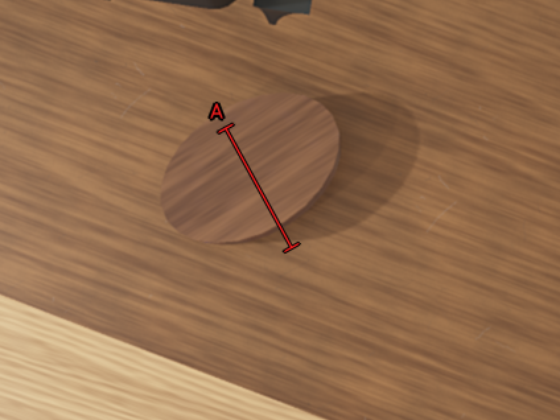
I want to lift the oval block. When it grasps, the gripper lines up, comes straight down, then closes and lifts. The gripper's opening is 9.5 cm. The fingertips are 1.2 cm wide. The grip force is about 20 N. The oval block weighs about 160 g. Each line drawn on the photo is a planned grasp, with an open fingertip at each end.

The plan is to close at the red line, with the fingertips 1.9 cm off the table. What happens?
A finger hits the oval block on the way in.
